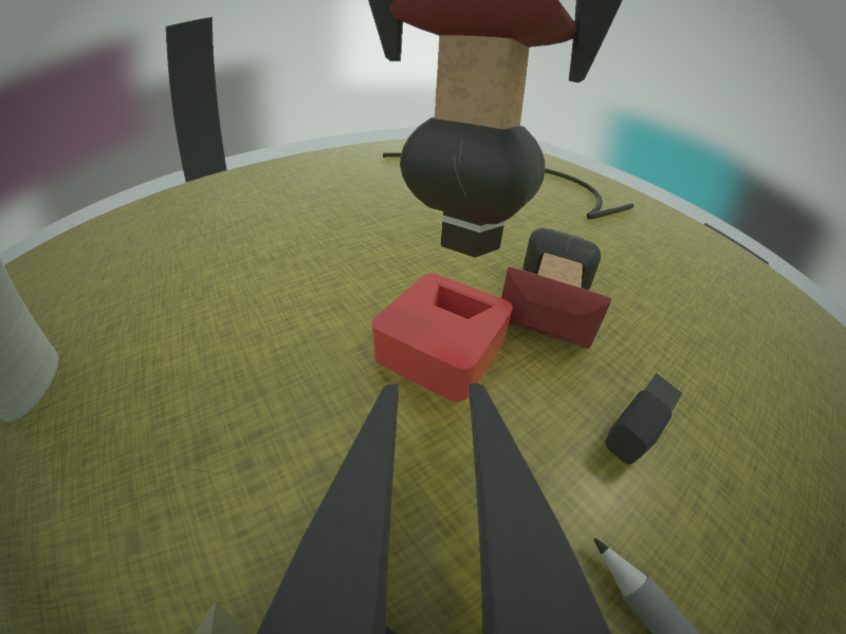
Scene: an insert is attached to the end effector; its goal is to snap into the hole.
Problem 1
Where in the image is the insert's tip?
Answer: (464, 246)

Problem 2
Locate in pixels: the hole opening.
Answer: (458, 302)

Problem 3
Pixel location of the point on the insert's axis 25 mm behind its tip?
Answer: (472, 178)

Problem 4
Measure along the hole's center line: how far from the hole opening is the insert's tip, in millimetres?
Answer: 28.5 mm

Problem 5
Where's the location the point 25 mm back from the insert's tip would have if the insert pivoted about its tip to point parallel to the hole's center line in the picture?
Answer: (472, 178)

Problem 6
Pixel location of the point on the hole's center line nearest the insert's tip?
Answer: (466, 239)

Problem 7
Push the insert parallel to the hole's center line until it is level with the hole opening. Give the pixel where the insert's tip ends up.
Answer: (456, 309)

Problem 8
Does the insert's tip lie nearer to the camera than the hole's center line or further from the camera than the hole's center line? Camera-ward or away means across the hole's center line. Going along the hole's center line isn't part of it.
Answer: nearer

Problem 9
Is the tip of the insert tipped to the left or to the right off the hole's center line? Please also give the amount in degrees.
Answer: 0 degrees
